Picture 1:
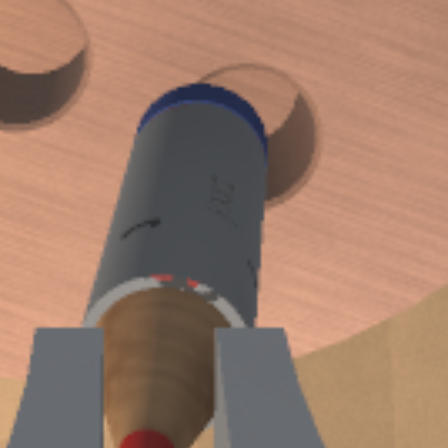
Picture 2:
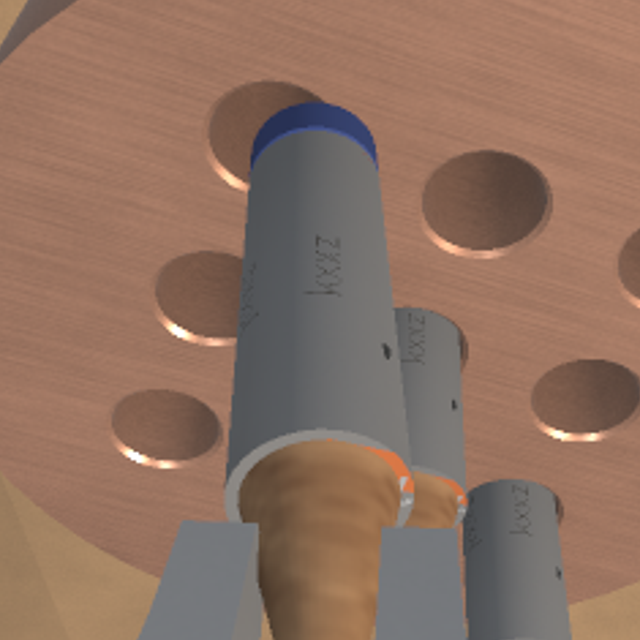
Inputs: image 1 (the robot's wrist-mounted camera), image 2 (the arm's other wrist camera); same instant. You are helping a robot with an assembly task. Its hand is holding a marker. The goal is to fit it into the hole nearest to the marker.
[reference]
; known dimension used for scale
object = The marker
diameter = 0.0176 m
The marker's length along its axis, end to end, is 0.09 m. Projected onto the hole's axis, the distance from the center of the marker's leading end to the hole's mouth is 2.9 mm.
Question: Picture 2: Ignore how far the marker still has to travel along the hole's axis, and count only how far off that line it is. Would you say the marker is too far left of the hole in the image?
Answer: No

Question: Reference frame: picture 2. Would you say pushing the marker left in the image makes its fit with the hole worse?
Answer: No

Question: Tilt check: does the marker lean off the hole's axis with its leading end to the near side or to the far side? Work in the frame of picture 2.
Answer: Far side

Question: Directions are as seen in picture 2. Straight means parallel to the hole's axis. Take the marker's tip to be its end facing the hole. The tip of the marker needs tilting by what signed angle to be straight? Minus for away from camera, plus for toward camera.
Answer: +6°

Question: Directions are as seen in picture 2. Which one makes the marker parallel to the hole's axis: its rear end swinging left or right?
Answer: Left

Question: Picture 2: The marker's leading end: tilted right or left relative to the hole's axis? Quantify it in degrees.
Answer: Left, 4°
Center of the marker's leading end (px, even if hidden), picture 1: [201, 144]
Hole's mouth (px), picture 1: [246, 138]
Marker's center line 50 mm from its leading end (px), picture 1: [174, 300]
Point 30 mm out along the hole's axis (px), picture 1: [258, 201]
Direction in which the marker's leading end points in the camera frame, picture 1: [0.10, -0.29, 0.95]
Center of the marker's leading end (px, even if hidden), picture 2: [314, 153]
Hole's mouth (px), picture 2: [273, 141]
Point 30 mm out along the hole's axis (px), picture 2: [248, 281]
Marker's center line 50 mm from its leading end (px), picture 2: [318, 397]
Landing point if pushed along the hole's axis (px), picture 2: [315, 142]
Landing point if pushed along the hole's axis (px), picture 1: [201, 139]

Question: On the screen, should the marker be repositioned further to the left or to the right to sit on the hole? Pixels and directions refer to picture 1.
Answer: It should be repositioned further to the right.

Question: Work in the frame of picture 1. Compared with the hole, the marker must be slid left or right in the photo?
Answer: Right
